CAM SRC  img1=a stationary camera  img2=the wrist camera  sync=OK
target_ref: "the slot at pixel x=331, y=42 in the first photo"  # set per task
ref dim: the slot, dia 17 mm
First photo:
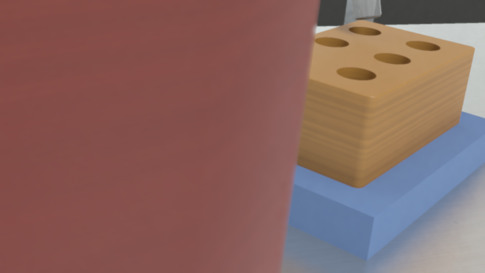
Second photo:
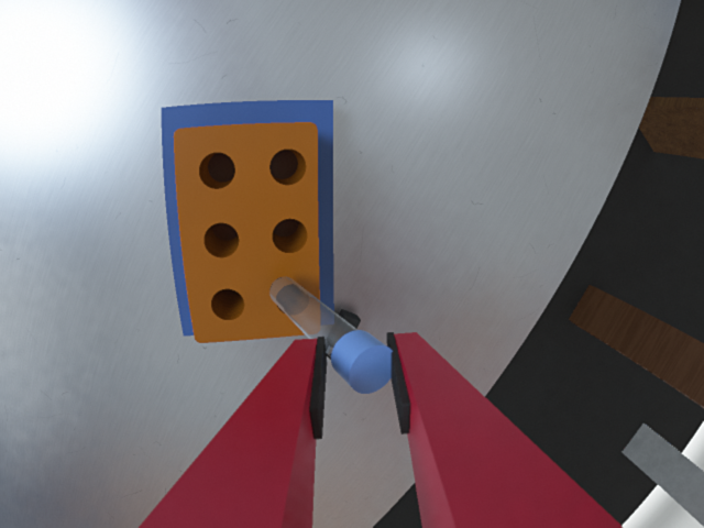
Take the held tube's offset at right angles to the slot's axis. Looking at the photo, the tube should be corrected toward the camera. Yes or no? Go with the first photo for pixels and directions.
Yes

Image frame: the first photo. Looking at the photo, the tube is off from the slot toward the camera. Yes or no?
No

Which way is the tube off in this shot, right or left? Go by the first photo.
It's off to the right.

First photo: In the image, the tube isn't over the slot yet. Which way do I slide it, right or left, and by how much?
Left, 15.7 mm

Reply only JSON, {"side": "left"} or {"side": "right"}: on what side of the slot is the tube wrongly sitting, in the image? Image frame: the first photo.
{"side": "right"}

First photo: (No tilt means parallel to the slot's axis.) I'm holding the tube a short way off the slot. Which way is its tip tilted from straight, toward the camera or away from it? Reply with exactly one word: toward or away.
toward

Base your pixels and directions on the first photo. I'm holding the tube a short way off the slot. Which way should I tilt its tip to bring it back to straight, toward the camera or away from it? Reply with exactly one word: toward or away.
away

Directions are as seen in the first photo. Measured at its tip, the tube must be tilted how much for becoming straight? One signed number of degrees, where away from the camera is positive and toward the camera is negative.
+6°

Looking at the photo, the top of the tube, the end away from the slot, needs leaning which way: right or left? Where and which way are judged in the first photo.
right

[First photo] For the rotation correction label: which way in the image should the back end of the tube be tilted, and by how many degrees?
Right, 14°

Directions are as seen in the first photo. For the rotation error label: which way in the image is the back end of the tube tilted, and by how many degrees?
Left, 14°
